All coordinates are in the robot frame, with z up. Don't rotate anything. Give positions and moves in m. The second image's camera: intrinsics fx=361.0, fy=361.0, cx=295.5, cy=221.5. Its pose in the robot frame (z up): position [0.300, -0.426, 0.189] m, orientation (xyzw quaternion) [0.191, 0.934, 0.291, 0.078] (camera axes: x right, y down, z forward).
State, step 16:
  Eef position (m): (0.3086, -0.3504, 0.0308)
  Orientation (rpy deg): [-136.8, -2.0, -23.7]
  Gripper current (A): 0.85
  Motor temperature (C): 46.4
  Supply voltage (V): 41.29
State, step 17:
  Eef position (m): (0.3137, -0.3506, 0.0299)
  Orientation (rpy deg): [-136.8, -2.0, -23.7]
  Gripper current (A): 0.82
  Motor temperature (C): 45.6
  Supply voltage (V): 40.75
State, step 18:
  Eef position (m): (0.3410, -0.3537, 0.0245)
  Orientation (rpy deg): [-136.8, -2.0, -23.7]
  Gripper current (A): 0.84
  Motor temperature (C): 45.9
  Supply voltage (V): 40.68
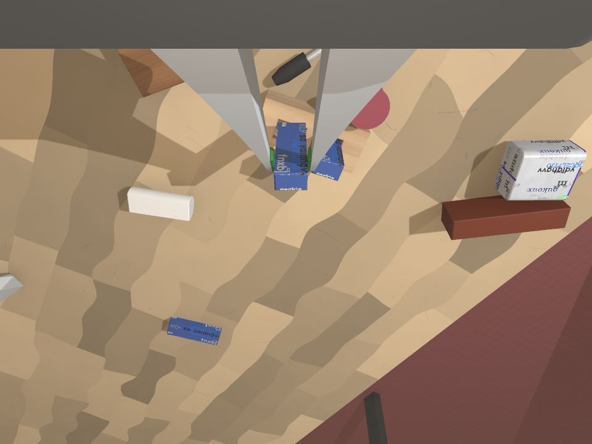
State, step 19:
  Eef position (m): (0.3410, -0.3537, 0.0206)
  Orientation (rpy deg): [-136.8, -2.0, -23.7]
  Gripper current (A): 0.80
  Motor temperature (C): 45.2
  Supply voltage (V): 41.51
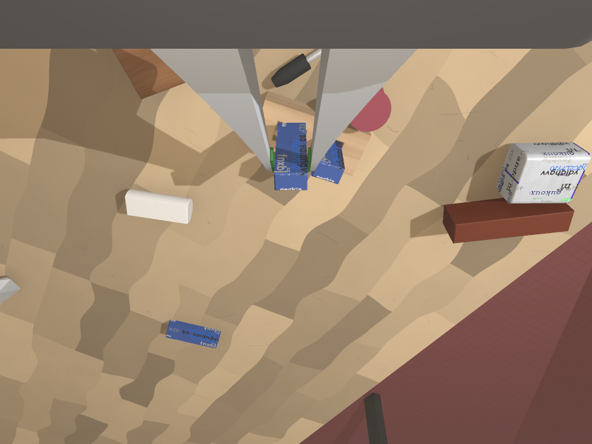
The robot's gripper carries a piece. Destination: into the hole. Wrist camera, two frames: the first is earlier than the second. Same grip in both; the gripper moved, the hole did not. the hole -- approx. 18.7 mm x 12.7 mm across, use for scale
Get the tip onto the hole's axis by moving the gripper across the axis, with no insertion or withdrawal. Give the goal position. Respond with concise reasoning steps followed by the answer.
Now at (0.3410, -0.3537, 0.0206)
Move by (0.0051, 0.0062, 0.0000)
x: 0.3410 + 0.0051 = 0.3461
y: -0.3537 + 0.0062 = -0.3475
z: 0.0206 + 0.0000 = 0.0206
Answer: (0.3461, -0.3475, 0.0206)
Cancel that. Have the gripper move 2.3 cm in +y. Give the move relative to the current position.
(0.0000, 0.0230, 0.0000)
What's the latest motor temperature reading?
45.2 C
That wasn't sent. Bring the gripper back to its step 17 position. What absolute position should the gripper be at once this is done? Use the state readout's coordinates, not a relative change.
(0.3137, -0.3506, 0.0299)
